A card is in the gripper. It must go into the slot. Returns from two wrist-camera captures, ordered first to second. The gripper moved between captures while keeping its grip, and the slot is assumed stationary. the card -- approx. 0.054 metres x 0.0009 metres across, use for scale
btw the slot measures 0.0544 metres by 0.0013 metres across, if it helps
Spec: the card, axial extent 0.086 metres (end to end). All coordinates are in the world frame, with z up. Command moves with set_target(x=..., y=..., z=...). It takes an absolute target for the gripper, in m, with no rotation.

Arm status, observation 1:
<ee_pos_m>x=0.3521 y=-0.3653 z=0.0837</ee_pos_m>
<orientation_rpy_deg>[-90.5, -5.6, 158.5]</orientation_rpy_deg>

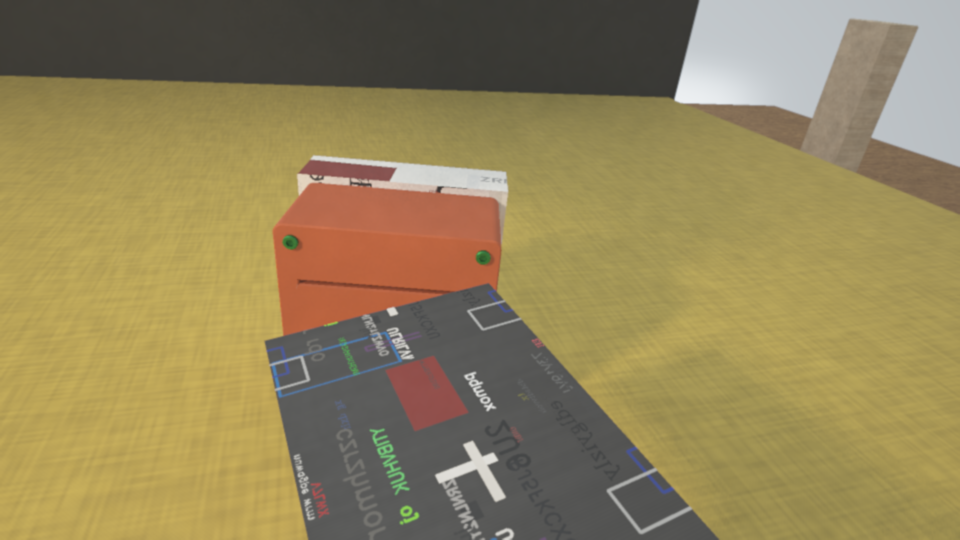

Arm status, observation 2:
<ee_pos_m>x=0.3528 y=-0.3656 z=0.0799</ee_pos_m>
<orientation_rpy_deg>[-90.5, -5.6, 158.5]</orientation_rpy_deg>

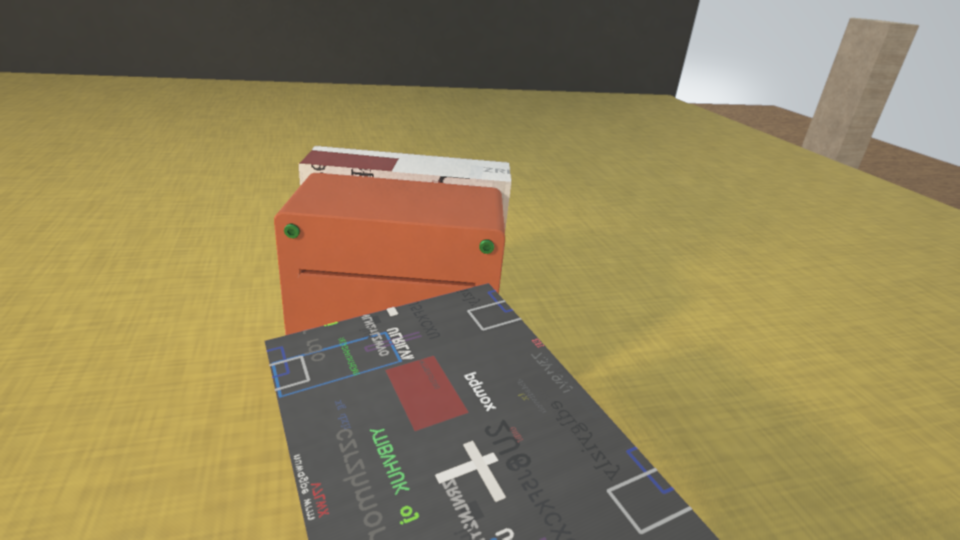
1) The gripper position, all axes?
x=0.3528 y=-0.3656 z=0.0799
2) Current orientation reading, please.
[-90.5, -5.6, 158.5]
